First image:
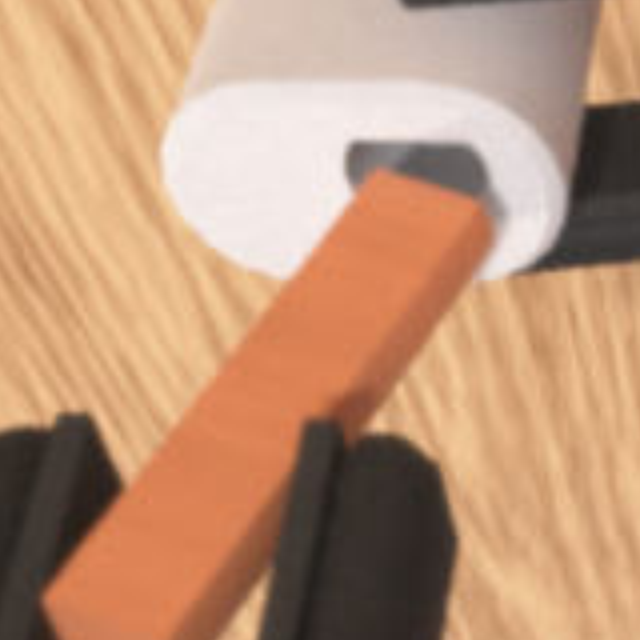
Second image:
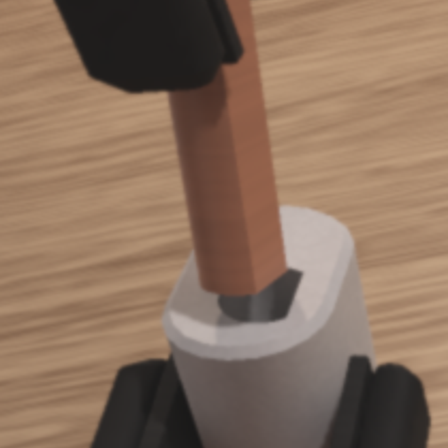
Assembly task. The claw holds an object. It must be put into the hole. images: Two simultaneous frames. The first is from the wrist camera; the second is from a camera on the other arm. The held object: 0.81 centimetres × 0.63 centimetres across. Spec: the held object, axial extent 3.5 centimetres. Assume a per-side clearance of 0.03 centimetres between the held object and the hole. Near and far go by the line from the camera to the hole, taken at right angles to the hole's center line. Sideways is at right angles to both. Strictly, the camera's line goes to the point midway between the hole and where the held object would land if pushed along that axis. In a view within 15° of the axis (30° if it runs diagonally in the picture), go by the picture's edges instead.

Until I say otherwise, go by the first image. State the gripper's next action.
Swing the object's tail end 16° right and 7° towards the camera, pivoting on its leading end. Twist it 7° counterclockwise, as seen from its tail end. Move the object 1.2 mm left and 0.6 mm towards the camera. Then push it straight in.
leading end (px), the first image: (430, 213)
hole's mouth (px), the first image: (417, 175)
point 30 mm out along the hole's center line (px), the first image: (326, 541)
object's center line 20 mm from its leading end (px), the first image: (262, 442)
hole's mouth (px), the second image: (267, 294)
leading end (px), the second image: (247, 280)
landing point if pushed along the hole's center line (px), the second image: (253, 300)
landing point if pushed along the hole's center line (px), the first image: (436, 189)
